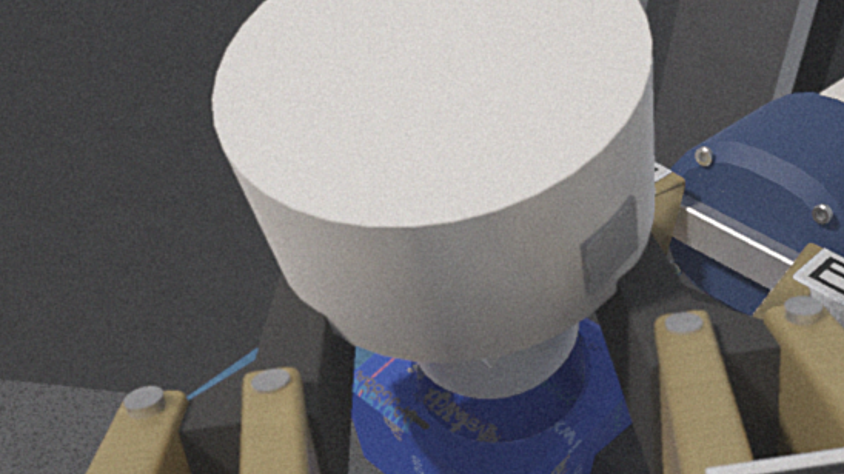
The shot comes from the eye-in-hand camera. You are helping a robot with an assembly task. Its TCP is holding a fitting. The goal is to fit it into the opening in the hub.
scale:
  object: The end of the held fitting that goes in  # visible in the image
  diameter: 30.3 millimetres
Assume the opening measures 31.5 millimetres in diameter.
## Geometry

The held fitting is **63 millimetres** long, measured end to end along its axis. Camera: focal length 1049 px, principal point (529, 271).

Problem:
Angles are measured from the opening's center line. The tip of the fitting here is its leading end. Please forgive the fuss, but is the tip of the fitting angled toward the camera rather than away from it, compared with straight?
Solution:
No
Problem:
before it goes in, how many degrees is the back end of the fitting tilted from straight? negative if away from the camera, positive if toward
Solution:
+3°
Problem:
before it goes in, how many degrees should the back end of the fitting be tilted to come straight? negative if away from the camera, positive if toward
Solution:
-3°
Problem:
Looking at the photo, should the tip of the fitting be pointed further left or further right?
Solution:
It should be pointed further left.
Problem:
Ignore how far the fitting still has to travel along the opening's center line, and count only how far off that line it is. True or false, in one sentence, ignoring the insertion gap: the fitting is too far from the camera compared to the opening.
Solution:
True, it is too far from the camera.
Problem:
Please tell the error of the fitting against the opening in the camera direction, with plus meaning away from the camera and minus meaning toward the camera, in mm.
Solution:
+1.2 mm
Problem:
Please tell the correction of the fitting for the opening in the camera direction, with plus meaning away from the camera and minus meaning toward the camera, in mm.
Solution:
-1.2 mm
